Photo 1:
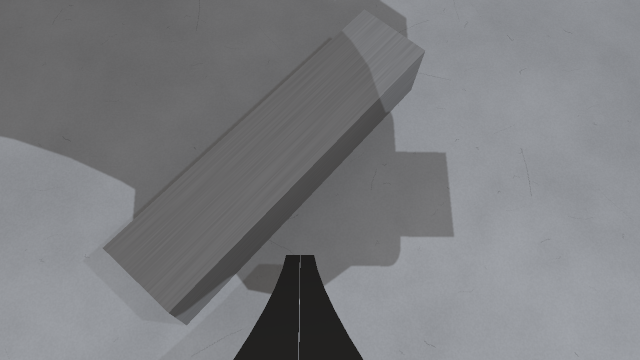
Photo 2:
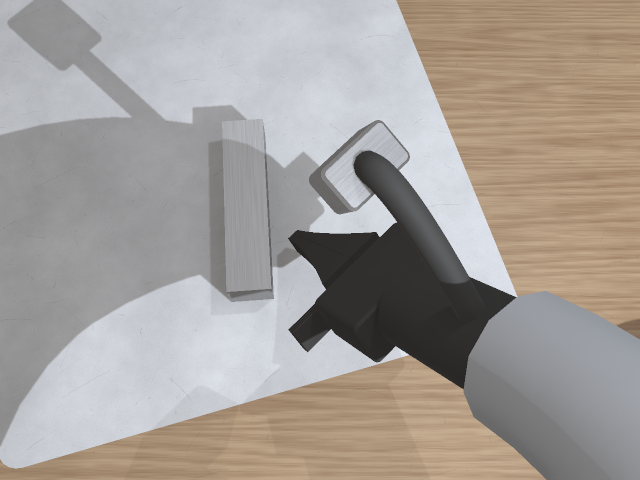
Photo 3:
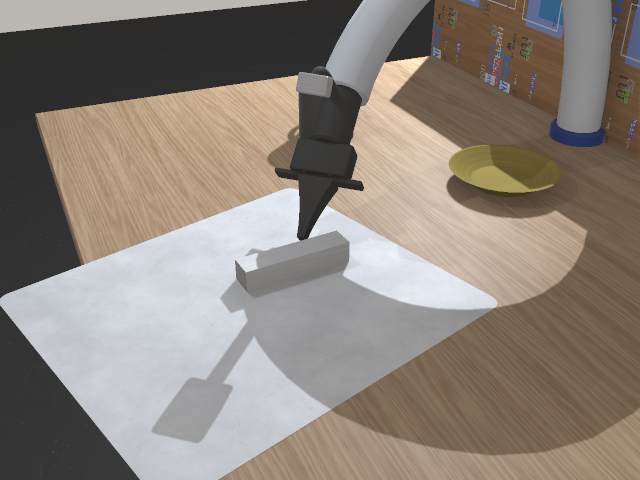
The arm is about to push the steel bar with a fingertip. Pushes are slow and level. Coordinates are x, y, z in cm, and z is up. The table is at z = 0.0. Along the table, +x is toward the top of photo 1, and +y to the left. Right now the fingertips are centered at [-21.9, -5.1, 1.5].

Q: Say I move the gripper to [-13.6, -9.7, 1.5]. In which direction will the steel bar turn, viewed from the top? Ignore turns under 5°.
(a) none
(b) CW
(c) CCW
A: a

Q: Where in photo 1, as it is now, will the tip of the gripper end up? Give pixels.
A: [414, 76]

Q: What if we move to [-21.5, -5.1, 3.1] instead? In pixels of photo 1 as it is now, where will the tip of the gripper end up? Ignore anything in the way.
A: [300, 243]

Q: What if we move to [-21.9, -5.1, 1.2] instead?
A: [299, 272]

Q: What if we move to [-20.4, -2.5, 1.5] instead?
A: [227, 226]

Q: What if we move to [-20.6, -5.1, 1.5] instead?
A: [300, 233]

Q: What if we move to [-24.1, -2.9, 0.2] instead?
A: [238, 340]

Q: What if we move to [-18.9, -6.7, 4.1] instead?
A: [352, 158]
